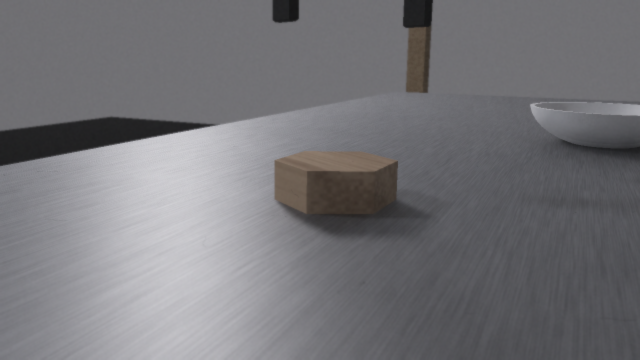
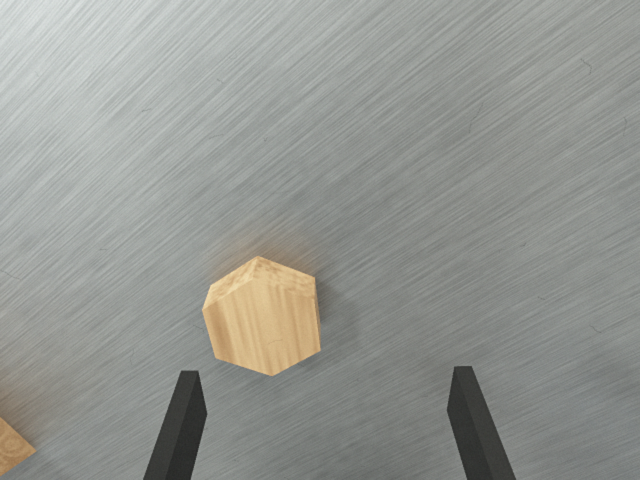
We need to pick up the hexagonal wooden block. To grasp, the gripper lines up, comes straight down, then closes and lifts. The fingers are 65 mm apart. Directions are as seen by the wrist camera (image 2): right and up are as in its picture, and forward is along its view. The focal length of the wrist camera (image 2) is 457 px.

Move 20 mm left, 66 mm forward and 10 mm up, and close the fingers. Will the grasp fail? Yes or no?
No

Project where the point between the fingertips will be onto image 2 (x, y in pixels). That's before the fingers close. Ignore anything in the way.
(276, 312)

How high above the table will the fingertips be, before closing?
10 mm

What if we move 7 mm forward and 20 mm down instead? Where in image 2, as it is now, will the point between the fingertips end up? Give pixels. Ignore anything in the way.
(326, 451)

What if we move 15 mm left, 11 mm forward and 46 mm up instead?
(274, 217)
